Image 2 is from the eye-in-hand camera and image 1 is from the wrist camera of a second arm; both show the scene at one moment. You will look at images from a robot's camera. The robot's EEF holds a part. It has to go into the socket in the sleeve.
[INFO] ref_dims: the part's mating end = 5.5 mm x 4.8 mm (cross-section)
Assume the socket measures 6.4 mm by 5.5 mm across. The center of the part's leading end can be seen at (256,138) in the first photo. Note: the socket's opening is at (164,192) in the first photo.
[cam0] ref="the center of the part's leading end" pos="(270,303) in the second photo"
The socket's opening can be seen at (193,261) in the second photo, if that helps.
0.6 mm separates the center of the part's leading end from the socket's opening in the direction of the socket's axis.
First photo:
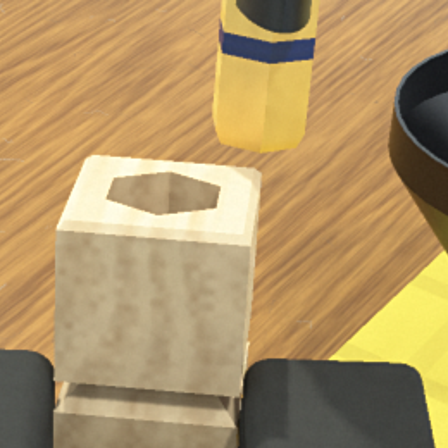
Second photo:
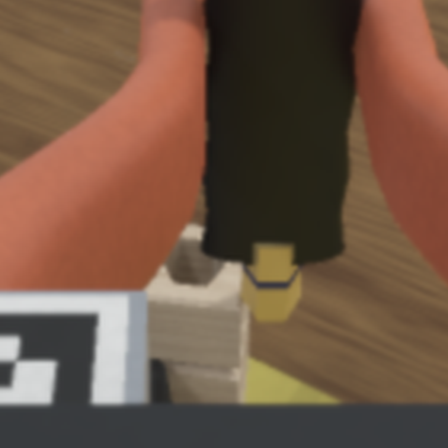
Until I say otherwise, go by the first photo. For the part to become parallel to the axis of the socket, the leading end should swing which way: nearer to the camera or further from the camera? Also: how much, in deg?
0.1° further

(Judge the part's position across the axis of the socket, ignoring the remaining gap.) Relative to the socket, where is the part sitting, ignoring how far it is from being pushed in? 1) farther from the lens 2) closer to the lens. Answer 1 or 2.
1

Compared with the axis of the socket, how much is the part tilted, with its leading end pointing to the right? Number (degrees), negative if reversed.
-1.4

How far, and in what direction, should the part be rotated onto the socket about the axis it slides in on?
7.8 degrees clockwise

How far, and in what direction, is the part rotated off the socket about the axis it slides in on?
7.8 degrees counterclockwise
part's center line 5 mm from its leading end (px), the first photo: (265,46)
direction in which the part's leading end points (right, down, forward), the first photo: [-0.08, 0.86, 0.50]
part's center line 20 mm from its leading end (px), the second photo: (276,151)
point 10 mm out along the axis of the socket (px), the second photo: (194,187)
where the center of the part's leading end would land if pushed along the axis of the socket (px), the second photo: (269,307)
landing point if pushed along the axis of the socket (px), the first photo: (255,149)

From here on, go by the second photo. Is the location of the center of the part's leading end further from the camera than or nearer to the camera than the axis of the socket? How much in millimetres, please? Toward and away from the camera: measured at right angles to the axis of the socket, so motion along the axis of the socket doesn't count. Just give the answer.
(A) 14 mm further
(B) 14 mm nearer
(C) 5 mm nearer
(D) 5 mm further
C

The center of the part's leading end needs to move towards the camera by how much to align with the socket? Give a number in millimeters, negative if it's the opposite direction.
-5
